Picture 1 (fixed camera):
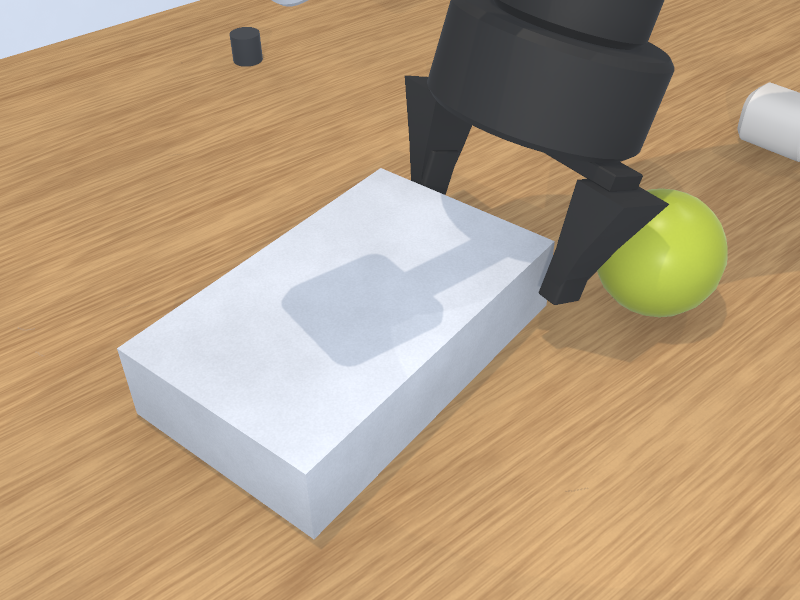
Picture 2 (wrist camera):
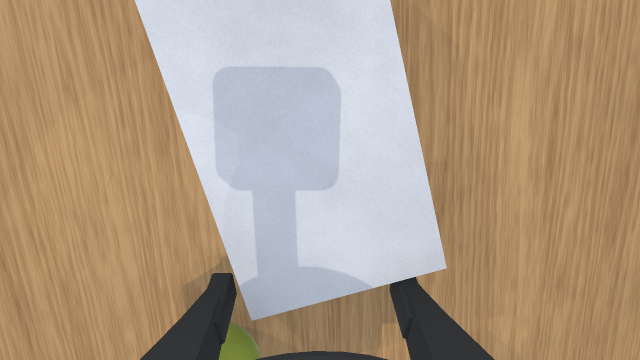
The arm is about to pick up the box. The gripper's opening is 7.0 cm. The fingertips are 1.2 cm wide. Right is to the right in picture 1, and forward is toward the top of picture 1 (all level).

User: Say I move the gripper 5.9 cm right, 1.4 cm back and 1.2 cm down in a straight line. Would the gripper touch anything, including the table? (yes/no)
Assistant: yes
